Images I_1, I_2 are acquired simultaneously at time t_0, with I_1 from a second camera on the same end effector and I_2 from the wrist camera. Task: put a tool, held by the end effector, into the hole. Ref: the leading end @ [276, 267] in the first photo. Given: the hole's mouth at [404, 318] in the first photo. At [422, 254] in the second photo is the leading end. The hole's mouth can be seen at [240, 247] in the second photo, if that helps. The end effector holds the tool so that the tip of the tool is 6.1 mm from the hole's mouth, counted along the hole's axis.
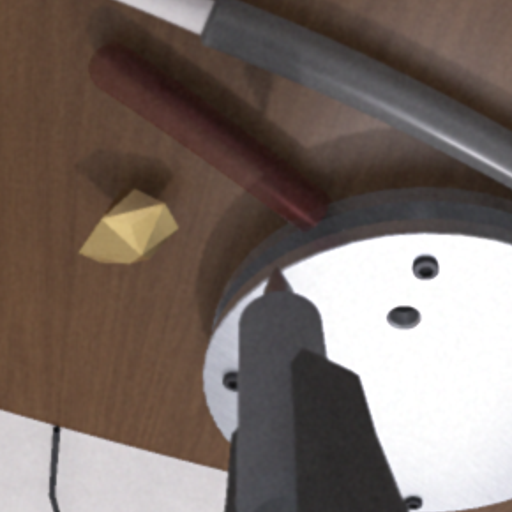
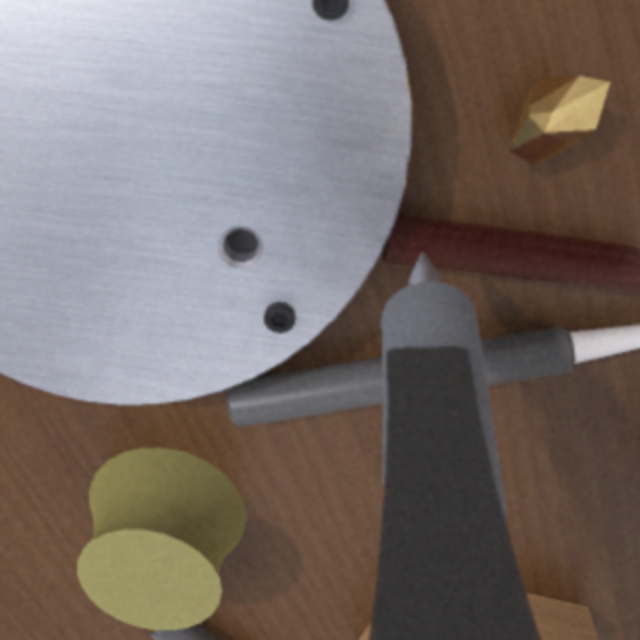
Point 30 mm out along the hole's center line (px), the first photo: [405, 439]
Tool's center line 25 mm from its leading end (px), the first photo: [282, 357]
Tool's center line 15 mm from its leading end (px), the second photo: [428, 311]
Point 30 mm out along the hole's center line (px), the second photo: [216, 330]
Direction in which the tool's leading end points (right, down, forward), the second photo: [0.04, -0.67, 0.74]
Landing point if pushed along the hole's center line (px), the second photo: [418, 241]
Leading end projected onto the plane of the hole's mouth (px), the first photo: [279, 246]
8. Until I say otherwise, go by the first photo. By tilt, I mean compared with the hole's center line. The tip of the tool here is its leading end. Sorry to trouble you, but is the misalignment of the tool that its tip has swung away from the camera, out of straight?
Yes
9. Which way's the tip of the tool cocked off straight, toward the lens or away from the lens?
Away
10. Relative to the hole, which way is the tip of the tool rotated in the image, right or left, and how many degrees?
Left, 8 degrees
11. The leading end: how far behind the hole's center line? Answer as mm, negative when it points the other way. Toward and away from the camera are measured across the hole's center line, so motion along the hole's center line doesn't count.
-17.3
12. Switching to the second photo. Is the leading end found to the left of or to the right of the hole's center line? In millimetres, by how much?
30.5 mm right
